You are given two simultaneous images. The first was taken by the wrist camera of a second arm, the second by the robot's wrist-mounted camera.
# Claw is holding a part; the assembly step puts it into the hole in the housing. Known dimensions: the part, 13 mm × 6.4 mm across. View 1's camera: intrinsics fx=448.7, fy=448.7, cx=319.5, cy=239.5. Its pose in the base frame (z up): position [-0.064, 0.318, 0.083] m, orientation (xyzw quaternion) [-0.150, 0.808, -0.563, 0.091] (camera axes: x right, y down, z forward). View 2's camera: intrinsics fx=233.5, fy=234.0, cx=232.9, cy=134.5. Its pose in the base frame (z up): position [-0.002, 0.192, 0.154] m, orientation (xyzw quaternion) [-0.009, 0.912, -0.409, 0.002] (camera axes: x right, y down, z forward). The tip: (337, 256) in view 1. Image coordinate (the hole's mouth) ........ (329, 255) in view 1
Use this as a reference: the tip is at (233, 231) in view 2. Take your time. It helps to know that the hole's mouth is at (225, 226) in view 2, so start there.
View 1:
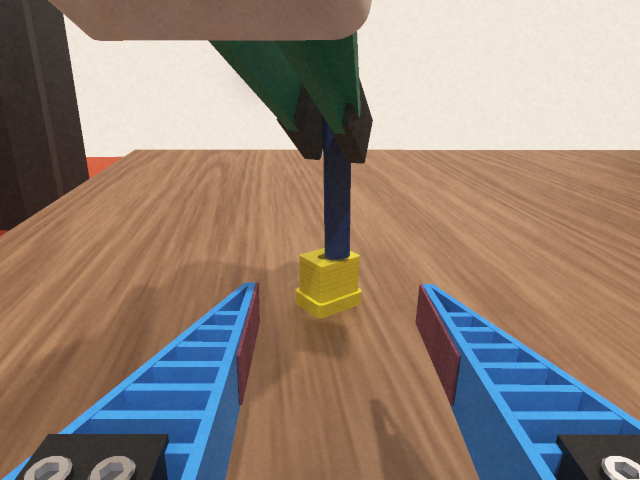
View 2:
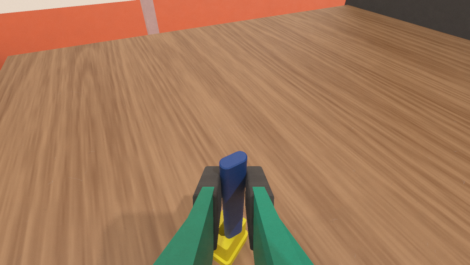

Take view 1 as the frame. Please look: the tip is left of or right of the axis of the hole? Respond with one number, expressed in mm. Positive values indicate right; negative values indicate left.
3.9
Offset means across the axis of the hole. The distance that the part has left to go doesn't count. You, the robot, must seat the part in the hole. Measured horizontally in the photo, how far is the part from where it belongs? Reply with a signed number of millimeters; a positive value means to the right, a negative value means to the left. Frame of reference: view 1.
+3.9 mm
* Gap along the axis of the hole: 1.6 mm
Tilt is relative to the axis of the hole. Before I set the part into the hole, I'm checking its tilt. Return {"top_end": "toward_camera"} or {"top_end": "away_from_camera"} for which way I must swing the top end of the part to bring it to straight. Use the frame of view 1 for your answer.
{"top_end": "away_from_camera"}
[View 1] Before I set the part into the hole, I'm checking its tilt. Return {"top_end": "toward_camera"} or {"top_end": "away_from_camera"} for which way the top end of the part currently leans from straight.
{"top_end": "toward_camera"}
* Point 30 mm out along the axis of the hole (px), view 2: (225, 203)
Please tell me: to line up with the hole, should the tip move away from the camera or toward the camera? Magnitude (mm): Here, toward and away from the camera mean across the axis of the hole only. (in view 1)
Away, 5.7 mm
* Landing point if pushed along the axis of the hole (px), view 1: (337, 259)
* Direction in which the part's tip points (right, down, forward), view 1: [0.02, 0.90, 0.45]
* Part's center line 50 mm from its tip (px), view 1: (337, 161)
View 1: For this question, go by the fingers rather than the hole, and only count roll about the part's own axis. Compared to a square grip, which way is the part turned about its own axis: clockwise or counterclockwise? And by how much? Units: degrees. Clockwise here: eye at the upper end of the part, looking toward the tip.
Counterclockwise, 29.6 deg
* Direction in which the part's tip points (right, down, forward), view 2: [0.00, 0.67, 0.74]
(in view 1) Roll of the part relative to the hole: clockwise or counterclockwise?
Clockwise
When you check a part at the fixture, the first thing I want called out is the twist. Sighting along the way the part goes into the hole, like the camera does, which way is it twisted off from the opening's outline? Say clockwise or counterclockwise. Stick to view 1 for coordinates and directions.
clockwise
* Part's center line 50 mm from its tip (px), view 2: (233, 198)
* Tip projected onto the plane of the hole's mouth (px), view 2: (233, 232)
